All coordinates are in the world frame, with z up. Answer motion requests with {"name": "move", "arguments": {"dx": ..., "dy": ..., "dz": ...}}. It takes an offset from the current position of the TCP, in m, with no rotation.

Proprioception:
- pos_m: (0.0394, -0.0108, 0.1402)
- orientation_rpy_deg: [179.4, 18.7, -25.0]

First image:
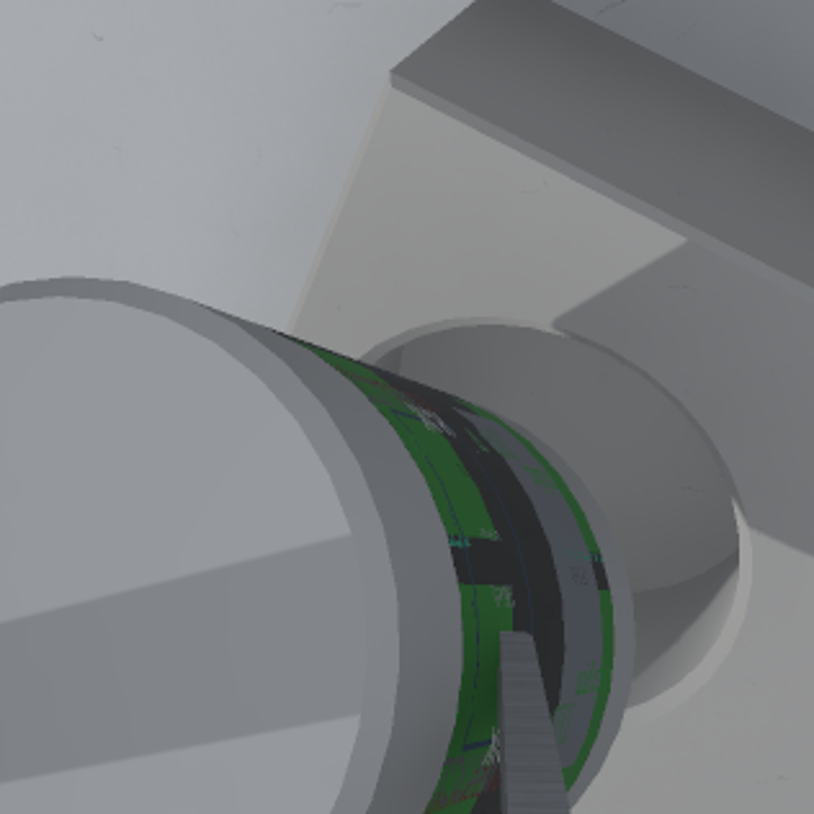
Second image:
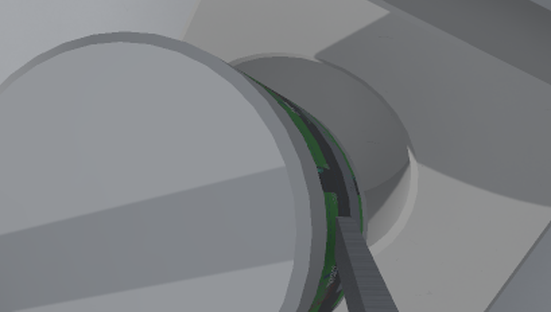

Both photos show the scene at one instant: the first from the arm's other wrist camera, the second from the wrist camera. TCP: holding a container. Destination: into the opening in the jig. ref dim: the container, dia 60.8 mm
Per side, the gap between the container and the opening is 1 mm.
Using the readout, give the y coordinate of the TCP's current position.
-0.0108

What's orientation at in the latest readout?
[179.4, 18.7, -25.0]

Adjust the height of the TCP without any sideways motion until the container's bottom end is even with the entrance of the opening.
{"name": "move", "arguments": {"dx": 0.0000, "dy": 0.0000, "dz": -0.0305}}

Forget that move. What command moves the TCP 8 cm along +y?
{"name": "move", "arguments": {"dx": 0.0000, "dy": 0.0800, "dz": 0.0000}}
